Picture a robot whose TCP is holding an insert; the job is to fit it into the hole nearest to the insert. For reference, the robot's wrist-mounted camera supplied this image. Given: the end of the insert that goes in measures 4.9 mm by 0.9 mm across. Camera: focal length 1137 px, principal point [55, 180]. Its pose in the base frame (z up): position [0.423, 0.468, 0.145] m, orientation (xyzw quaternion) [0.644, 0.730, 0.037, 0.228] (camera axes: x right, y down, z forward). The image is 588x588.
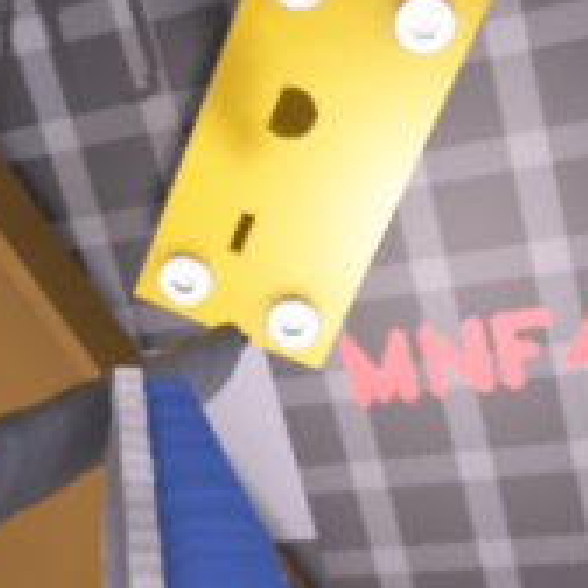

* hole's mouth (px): [241, 233]
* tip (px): [235, 353]
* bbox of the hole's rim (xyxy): [228, 211, 255, 254]
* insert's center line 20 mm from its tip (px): [165, 388]
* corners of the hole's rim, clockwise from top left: [243, 211], [255, 216], [240, 254], [228, 249]
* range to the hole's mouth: 14.5 cm
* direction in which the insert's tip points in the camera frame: [0.45, -0.02, 0.89]
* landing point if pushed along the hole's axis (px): [267, 244]
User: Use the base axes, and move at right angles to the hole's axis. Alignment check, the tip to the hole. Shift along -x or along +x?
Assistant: -x
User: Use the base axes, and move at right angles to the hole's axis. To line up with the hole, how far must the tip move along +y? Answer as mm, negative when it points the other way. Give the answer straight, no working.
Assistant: -3.4
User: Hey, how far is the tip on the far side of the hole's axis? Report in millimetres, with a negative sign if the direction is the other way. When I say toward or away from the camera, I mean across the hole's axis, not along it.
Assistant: 0.4
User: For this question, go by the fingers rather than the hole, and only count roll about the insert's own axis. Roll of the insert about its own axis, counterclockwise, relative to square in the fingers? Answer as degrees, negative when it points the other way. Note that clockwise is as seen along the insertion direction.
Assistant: -35
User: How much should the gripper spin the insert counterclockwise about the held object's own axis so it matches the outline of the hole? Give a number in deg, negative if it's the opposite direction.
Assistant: 13
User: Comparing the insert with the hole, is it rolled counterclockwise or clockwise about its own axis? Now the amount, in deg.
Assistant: 13° clockwise
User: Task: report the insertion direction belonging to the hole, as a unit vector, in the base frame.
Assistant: [0.00, 0.00, -1.00]
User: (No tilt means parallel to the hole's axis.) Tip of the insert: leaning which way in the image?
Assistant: Right
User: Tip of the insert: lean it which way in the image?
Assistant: Left
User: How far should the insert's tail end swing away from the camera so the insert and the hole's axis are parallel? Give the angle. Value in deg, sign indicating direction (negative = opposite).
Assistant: 15
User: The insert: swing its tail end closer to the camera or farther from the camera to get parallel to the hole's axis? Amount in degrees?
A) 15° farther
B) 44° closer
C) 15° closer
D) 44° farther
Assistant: A
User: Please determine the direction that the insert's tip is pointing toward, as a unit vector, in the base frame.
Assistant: [0.29, 0.21, -0.93]
